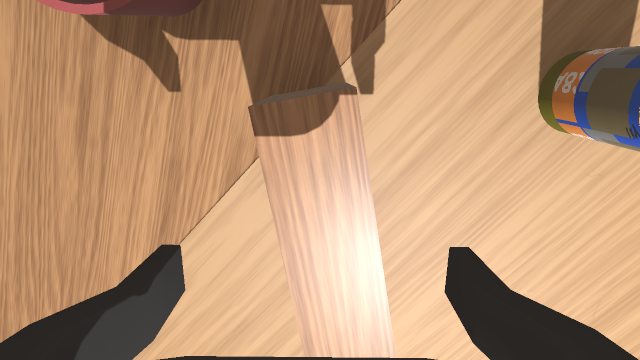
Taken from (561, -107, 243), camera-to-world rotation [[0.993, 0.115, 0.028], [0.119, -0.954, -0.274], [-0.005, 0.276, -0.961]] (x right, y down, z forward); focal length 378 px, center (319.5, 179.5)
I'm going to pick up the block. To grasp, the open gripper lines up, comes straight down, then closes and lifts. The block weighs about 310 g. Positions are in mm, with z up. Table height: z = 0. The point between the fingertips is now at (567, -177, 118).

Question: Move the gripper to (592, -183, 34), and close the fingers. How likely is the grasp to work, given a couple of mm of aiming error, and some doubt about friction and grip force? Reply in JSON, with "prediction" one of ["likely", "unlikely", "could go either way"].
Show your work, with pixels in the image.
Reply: Open fingertips: (276, 210) and (441, 212)
Their height above the table: 34 mm
Way in: clear.
The fingers overlap it by 42 mm from their tips.
Width at the pads: 48 mm
Once gripped, the pads press on it about 5° from head-on.
Weight: about 310 g
Center of mass: (328, 216), 2 mm horizontally from the middle of where it's gripped
The pads can hold that.
Answer: {"prediction": "likely"}
